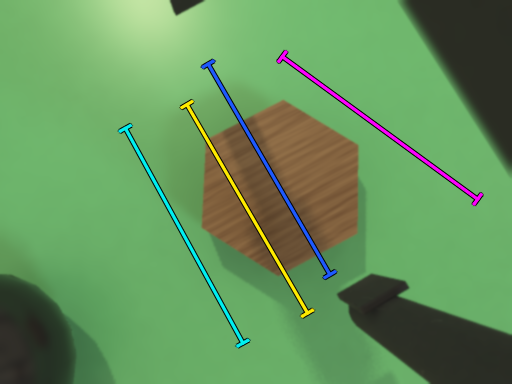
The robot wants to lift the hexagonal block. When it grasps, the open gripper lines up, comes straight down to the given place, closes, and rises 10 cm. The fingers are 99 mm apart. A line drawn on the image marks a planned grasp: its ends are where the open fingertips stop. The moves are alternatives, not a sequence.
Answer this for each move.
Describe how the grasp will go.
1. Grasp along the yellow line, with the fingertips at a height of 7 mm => It's held firmly, and lifts cleanly.
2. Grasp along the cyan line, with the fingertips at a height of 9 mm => The fingers miss it, and close on air.
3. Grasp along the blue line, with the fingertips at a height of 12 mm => It's held firmly, and lifts cleanly.
